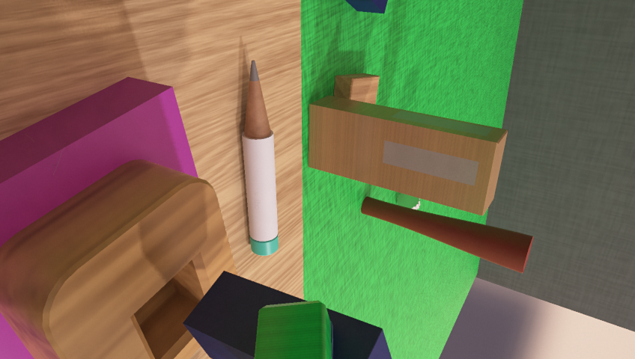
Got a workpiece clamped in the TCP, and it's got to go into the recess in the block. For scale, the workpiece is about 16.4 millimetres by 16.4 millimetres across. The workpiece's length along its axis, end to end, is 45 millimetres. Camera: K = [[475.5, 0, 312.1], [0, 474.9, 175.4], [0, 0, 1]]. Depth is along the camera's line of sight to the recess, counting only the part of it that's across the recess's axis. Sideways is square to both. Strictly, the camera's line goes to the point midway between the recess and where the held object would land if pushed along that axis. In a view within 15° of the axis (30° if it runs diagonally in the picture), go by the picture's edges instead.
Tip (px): x=216, y=313
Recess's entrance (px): x=179, y=313
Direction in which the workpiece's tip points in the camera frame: [-0.83, -0.16, 0.54]
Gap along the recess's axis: 0.0130 m
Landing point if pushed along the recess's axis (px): x=180, y=295
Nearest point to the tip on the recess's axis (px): x=214, y=332
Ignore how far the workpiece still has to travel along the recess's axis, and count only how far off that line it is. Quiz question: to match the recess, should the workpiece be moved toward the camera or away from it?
Away from it
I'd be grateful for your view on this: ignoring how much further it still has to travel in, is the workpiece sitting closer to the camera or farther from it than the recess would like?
closer
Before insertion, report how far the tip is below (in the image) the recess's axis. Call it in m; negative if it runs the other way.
-0.0041
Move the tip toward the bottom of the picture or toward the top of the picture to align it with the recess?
Down
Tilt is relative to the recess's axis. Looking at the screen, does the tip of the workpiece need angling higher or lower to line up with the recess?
Higher
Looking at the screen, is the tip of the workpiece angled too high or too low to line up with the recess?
Too low
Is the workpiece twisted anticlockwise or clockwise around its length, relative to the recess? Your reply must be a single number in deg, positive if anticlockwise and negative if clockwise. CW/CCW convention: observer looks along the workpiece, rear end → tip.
9
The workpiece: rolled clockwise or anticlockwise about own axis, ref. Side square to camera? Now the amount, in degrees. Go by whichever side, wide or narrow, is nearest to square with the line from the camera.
Clockwise, 20 degrees
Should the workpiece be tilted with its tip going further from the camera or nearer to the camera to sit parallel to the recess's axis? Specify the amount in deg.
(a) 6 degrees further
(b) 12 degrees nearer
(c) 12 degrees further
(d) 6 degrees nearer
d
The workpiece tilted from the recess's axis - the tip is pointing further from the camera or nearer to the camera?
Further
